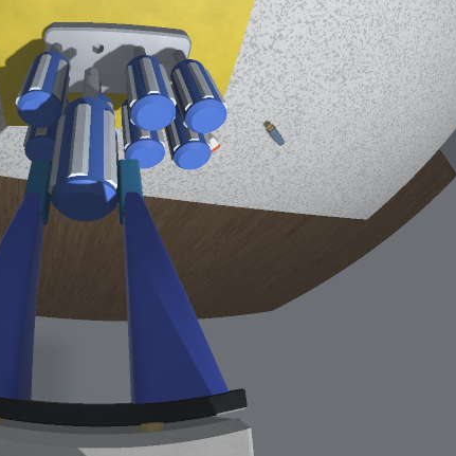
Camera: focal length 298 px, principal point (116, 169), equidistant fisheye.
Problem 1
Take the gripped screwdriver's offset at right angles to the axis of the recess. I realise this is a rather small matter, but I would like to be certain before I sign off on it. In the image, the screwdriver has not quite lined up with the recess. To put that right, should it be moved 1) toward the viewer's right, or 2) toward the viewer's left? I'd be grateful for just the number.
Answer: 1
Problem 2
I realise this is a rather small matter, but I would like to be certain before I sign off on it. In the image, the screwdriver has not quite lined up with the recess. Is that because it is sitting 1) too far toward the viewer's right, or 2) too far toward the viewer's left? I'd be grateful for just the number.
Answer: 2
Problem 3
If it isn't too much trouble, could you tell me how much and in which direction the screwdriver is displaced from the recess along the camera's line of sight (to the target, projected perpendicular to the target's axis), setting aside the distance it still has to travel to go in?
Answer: 9.6 mm toward the camera
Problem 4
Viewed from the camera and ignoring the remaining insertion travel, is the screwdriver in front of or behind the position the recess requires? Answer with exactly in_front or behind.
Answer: in_front
